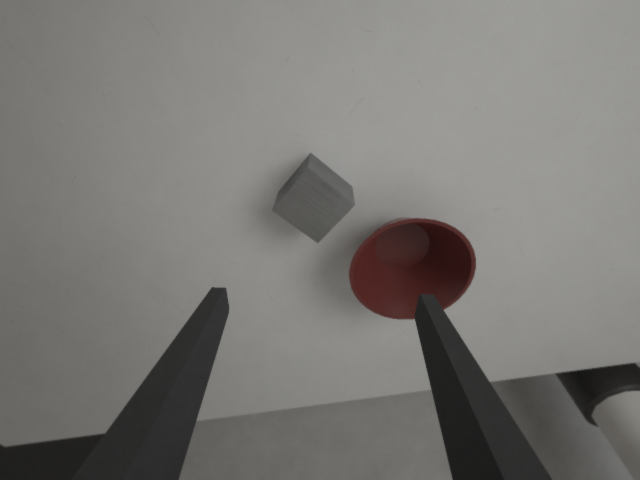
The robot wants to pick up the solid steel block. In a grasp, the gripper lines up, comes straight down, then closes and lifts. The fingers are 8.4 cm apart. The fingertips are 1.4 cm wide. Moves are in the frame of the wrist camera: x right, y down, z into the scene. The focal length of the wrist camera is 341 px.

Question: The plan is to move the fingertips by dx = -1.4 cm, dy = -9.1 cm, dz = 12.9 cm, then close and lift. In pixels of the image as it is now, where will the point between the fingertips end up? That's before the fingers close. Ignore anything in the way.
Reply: [304, 163]

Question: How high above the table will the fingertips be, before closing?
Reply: 1.1 cm

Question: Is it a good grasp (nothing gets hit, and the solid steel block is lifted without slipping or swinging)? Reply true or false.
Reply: false

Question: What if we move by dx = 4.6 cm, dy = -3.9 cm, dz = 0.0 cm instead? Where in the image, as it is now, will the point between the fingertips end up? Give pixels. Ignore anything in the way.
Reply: [424, 214]

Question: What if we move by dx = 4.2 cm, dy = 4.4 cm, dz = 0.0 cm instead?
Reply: [415, 400]

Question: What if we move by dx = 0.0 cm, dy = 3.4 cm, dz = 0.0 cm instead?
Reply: [322, 378]

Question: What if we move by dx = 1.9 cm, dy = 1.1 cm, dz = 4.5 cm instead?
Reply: [354, 307]

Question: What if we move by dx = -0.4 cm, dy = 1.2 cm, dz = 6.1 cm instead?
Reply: [314, 302]

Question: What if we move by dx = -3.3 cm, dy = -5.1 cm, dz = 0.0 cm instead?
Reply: [247, 187]

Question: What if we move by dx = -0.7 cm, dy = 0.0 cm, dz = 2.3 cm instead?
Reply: [308, 293]
